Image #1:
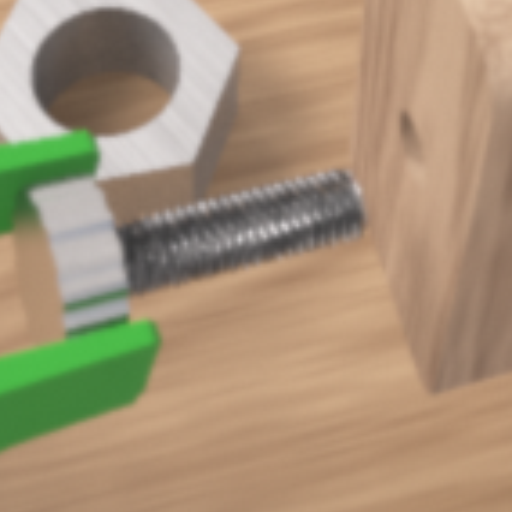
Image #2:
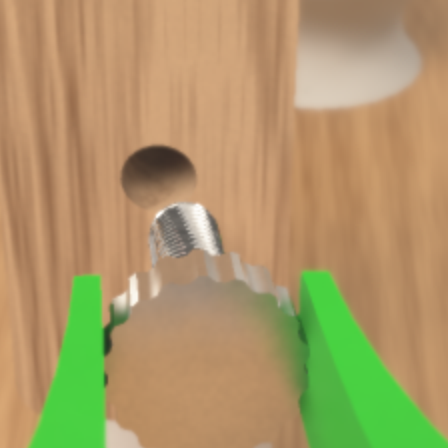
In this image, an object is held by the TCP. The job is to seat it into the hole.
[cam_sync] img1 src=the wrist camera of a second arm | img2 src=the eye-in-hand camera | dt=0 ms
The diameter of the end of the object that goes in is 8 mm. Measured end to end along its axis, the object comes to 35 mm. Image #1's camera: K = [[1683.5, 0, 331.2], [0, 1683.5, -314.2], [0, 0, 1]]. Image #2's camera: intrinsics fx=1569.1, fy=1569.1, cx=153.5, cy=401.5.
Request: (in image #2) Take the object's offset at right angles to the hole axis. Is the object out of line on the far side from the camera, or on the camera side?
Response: On the far side from the camera, 2 mm.
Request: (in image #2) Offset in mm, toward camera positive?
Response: -2 mm
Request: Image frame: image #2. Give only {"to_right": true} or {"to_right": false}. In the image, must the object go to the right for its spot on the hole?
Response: {"to_right": false}
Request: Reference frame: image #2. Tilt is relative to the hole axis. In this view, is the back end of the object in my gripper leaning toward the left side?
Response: No
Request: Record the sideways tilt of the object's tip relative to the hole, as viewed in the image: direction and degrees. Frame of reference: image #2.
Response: Left, 4°
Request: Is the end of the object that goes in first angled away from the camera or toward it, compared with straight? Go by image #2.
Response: away
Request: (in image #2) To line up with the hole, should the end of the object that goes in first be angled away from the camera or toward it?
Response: toward
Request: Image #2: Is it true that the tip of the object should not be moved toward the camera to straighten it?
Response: No
